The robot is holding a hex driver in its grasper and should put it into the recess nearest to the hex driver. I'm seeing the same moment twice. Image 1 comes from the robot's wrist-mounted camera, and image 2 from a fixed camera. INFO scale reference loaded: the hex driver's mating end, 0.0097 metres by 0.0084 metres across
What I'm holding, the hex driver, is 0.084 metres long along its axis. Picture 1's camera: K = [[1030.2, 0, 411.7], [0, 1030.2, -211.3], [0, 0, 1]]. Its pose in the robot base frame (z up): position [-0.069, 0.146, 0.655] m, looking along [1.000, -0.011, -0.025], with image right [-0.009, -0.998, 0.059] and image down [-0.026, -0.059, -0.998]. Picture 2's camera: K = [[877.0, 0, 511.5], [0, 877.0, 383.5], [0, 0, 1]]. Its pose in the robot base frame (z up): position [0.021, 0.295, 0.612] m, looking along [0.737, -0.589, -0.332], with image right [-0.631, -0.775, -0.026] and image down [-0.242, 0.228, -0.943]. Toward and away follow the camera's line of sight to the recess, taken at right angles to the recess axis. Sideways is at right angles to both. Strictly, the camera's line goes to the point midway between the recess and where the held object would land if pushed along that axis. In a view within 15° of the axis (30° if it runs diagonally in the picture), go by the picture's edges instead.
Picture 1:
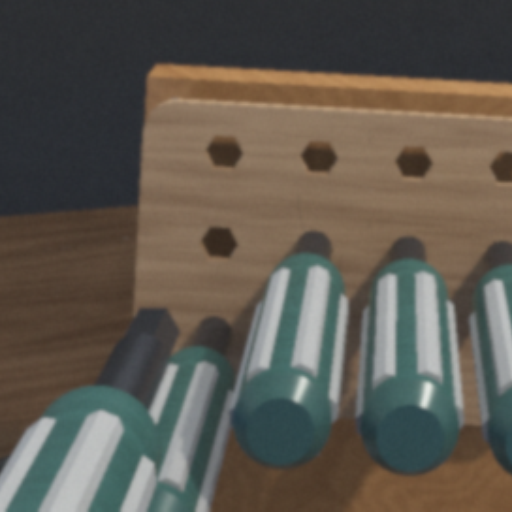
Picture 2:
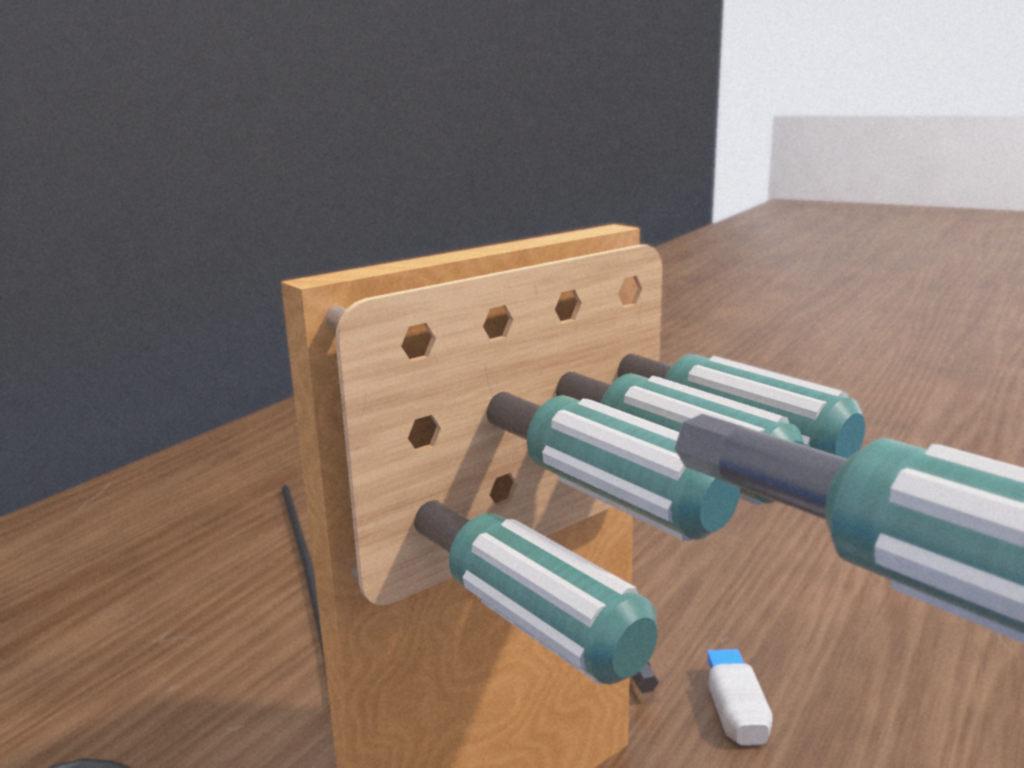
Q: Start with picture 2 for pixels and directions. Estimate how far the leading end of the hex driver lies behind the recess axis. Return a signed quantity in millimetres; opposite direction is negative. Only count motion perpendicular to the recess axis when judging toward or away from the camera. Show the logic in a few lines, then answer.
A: Picture 2: tip at (690,439), recess at (418,342)
Picture 1: tip at (154,329), recess at (223,153)
Let g be the gap along the axis, d the offset away from picture 2's camera, and s the offset downward in picture 2
s ≈ -0.8 mm
In picture 2 it looks 49.5 mm out along the axis: 0.59 g + 0.81 d = 49.5
In picture 1 it looks 1.8 mm across the axis (right is positive): 0.99 d - 0.13 s = 1.8
Solving: g = 81.5 mm, d = 1.7 mm
Final answer: 1.7
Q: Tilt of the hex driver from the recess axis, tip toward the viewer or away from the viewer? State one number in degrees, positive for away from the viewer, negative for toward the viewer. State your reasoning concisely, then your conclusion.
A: If it were straight, the hex driver would be seen about 55° from end-on
It's seen about 53° from end-on
Its tail end leans 55 - 53 = 2° toward the viewer, so its tip points away from the viewer
Final answer: 2
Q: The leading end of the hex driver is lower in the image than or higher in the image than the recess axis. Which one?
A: Higher
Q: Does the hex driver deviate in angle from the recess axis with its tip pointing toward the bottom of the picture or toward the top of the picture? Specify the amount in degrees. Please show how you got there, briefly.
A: Tip at (690,439)
50 mm back along its center line: (988,542)
If it were straight, that would be at (989,549)
The difference has a component of 6.5 px toward the top of the picture
At about 7.68 px/mm, that's 6.5 / 7.68 = 0.8 mm
Its tail end leans asin(0.8 / 50) = 1° that way, so its tip points toward the bottom of the picture
Final answer: Down, 1°
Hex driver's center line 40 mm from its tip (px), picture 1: (81,481)
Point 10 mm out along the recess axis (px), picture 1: (216,168)
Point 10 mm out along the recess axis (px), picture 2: (442,351)
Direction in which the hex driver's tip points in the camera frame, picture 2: [-0.62, -0.22, 0.75]
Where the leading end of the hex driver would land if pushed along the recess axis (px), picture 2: (425,341)
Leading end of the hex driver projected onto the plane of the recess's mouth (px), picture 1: (231,153)
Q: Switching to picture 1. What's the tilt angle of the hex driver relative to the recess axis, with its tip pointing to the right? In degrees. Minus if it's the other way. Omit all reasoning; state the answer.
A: 1
